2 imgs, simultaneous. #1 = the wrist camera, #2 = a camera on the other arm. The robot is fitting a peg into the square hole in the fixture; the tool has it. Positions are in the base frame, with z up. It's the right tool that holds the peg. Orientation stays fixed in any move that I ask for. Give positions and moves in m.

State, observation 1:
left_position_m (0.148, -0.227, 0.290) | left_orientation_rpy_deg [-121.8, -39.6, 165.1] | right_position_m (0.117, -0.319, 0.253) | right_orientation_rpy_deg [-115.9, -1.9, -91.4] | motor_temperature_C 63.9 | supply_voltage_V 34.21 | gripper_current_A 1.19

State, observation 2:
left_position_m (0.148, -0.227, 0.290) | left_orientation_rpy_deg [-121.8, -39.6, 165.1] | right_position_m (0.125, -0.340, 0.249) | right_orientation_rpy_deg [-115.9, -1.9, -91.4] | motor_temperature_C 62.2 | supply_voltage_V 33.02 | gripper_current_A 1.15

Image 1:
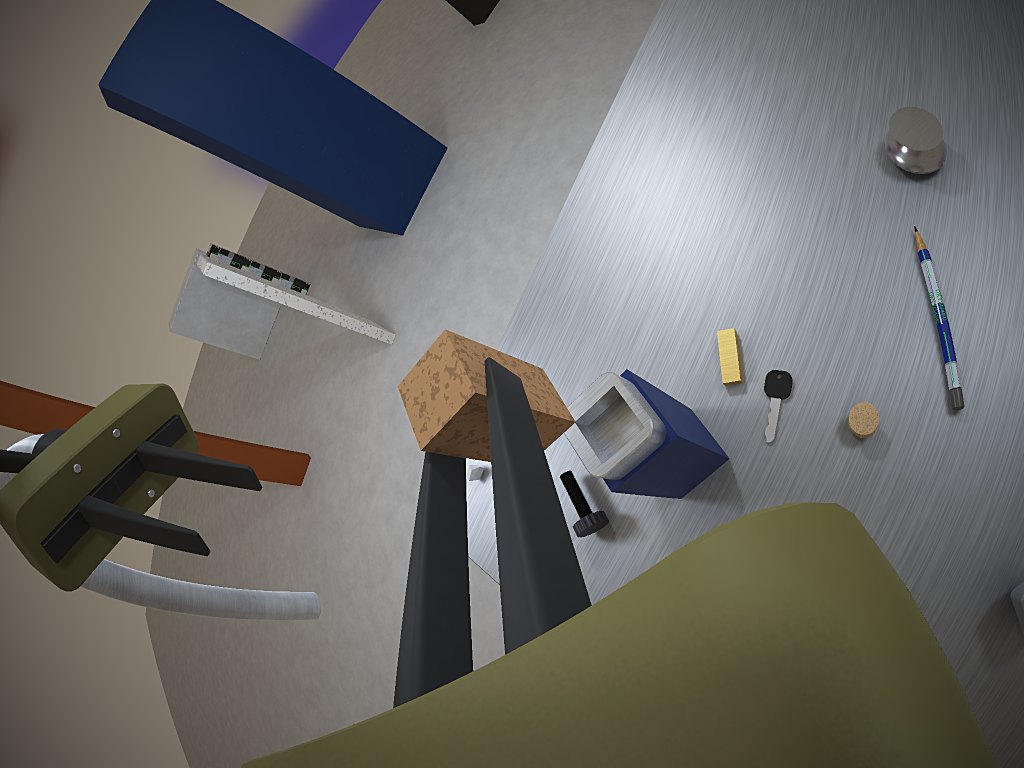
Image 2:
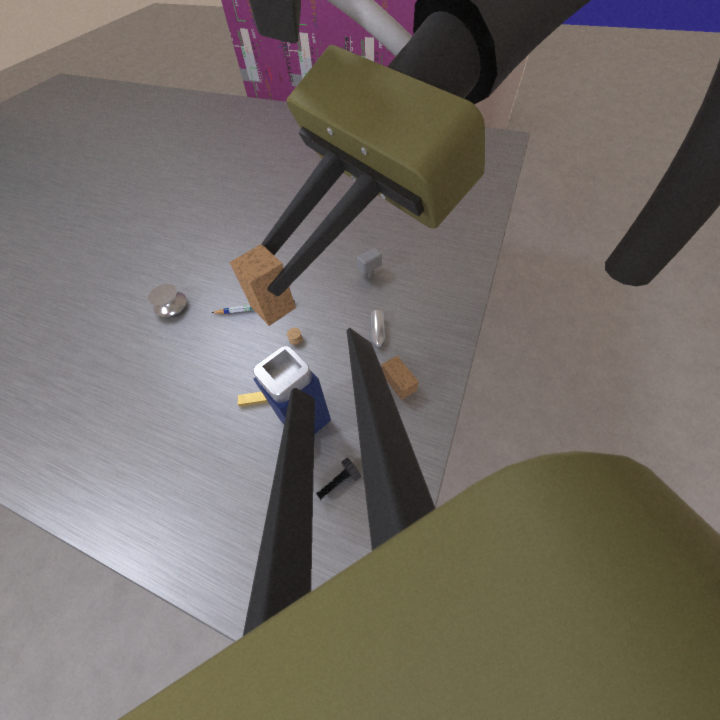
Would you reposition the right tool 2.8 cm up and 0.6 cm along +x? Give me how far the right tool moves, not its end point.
(0.006, 0.000, 0.028)
